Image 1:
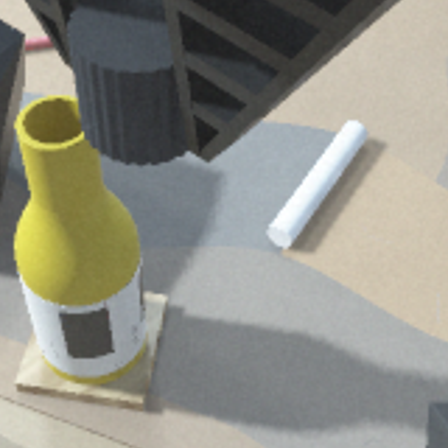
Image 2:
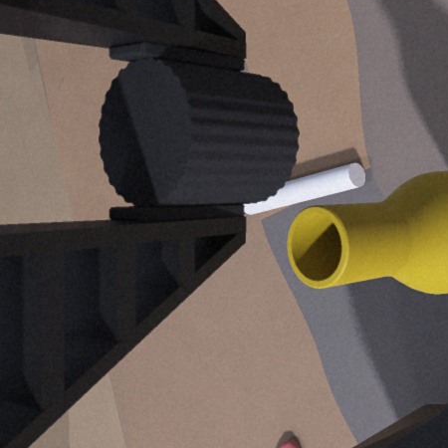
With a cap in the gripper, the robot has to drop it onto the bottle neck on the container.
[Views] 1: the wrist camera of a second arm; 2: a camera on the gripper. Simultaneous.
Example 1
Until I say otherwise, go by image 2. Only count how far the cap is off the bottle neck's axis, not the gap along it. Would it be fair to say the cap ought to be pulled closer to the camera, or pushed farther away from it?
pulled
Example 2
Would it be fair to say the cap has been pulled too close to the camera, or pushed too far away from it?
pushed
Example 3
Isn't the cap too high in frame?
Yes
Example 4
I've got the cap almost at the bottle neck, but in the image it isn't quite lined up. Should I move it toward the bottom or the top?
bottom
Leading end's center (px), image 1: (144, 118)
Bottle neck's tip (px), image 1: (55, 120)
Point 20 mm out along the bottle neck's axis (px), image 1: (38, 25)
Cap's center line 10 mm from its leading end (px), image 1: (141, 69)
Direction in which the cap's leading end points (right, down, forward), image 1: [0.00, 0.60, 0.80]
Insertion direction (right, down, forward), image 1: [0.00, 0.60, 0.80]
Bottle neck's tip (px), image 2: (316, 247)
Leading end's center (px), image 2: (252, 139)
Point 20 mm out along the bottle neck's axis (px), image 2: (210, 259)
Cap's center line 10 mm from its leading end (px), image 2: (196, 135)
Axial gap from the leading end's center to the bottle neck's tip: 9 mm
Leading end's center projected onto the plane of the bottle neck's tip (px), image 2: (293, 141)
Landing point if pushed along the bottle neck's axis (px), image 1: (147, 156)
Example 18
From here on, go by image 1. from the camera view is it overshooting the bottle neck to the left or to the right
to the right
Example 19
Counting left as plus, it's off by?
-14 mm
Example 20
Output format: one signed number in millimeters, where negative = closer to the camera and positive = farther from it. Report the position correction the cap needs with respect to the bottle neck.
11
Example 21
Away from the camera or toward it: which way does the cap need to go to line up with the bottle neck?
away
